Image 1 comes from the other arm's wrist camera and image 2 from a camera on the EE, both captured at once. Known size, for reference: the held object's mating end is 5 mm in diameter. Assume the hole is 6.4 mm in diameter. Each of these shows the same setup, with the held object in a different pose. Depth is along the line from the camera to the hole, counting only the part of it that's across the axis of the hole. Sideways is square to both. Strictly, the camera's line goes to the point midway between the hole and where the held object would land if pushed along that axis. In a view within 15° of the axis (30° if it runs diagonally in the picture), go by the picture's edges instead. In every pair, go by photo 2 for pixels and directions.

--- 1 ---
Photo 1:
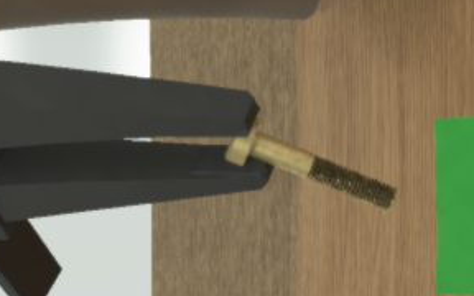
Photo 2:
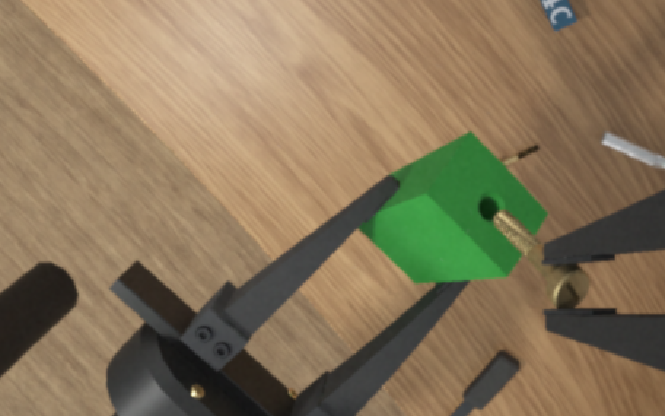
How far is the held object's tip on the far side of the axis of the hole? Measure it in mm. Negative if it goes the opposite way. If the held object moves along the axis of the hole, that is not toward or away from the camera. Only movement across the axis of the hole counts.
-3.3

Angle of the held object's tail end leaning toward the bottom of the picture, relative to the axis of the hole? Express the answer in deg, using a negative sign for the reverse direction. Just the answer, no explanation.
33

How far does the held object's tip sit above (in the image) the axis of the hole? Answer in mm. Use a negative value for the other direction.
-3.0

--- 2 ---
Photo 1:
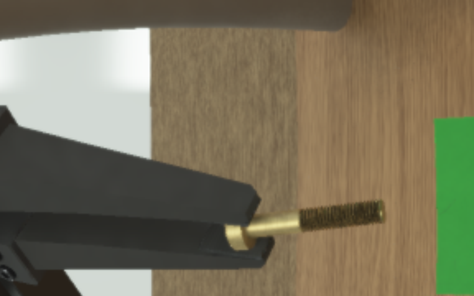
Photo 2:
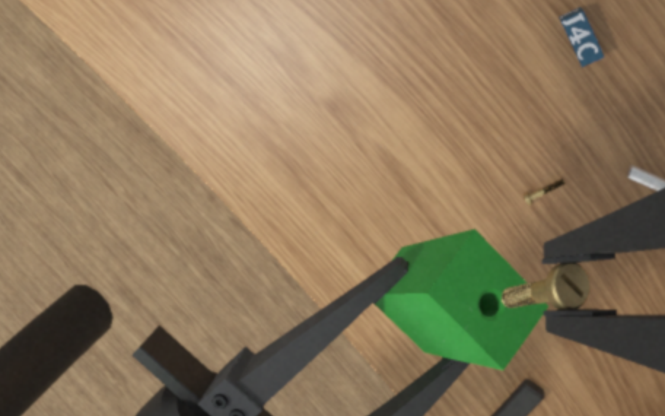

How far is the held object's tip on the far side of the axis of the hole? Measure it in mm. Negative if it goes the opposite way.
-0.6

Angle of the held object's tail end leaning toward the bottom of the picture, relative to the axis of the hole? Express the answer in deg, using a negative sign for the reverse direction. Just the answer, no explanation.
-4

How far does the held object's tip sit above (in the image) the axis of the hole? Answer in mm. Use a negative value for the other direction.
1.7

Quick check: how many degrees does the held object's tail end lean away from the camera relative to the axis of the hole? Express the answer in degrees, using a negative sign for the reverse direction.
-4

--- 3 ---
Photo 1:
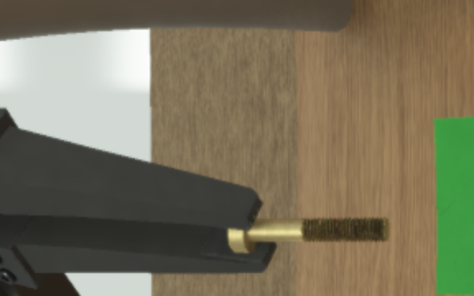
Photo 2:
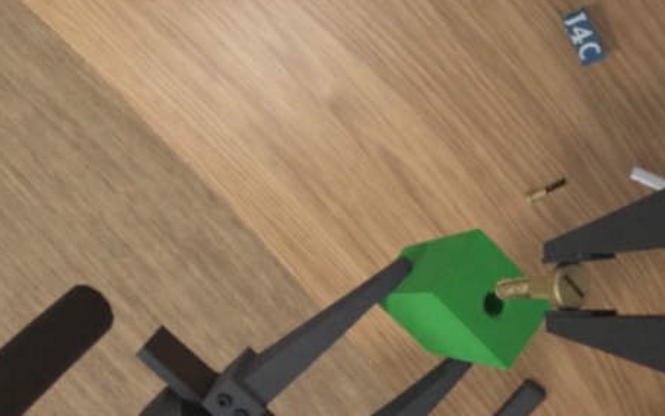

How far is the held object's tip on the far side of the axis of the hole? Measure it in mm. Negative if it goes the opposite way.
-3.6

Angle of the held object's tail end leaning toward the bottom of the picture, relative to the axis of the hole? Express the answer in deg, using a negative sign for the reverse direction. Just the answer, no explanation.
0

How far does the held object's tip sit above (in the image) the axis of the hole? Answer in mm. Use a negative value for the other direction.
3.7

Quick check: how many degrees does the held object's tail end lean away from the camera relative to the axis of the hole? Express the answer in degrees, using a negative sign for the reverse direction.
0

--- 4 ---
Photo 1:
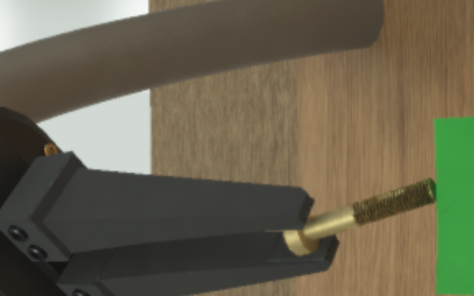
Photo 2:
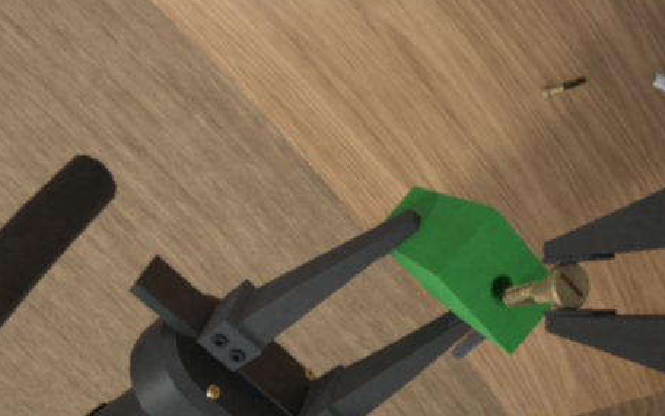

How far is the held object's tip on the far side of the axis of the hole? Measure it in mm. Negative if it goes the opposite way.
2.1

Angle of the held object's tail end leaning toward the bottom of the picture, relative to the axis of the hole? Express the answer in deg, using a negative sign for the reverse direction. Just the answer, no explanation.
-14

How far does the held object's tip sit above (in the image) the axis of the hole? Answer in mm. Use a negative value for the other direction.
-0.9

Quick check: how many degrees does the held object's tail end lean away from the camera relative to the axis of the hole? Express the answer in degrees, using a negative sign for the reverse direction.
-12
